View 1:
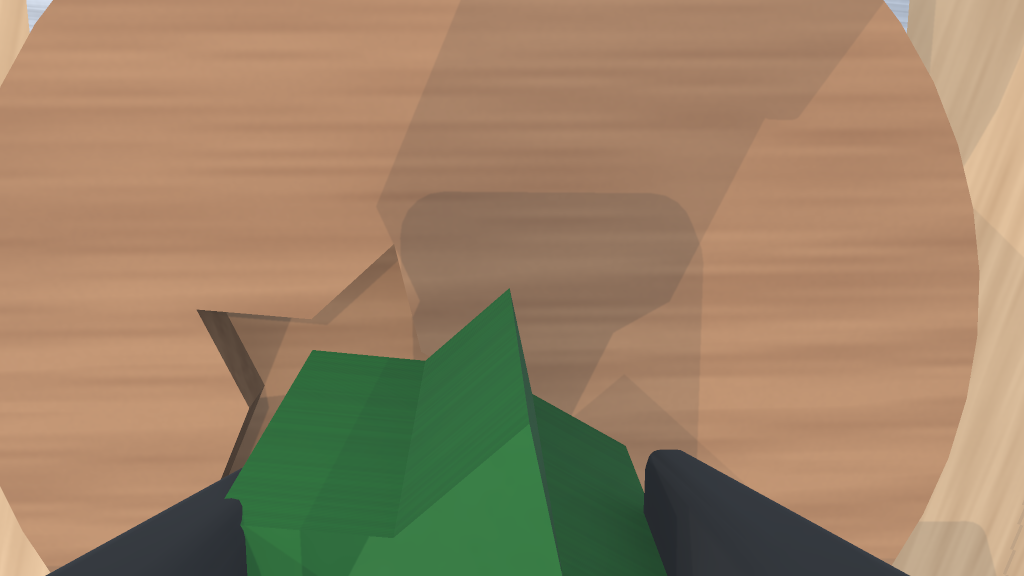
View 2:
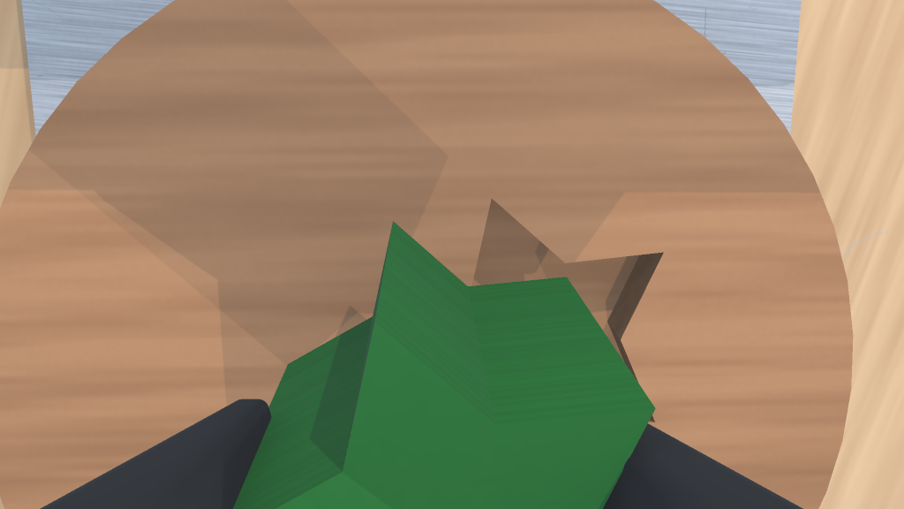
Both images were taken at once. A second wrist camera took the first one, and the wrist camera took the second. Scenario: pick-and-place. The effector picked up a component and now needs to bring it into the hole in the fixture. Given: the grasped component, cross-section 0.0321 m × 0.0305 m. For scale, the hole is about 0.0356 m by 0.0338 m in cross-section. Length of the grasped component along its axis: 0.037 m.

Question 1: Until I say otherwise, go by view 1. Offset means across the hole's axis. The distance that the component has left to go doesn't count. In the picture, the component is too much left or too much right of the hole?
Too much right
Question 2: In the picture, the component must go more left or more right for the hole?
More left
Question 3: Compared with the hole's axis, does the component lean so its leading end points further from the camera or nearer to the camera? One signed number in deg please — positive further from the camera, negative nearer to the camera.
0.0
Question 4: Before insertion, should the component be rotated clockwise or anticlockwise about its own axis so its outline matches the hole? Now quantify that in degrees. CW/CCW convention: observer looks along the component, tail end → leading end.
0.7 degrees anticlockwise
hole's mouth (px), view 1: (345, 406)
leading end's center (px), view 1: (455, 446)
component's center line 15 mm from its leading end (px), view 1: (451, 514)
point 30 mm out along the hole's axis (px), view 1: (294, 536)
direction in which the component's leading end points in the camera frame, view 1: [-0.04, -0.22, 0.98]
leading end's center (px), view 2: (440, 363)
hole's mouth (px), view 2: (537, 340)
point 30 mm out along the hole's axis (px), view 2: (581, 447)
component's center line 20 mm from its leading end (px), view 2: (445, 440)
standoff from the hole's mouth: 9.9 mm
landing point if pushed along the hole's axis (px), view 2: (439, 335)
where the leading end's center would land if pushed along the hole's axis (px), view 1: (457, 412)
